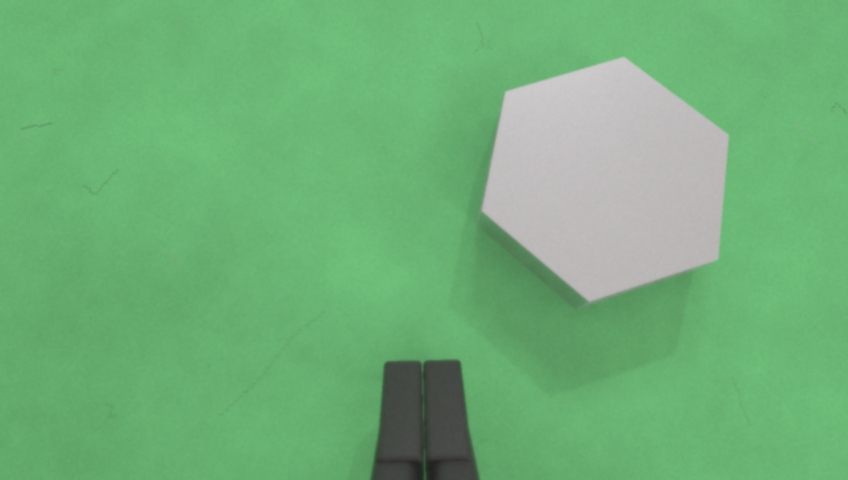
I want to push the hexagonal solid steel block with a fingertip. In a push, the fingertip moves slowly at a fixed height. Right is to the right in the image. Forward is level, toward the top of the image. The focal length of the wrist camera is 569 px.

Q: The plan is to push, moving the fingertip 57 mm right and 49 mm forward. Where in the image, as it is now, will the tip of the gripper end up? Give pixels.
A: (639, 185)

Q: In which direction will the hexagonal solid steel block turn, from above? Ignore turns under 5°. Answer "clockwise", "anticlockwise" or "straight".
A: anticlockwise
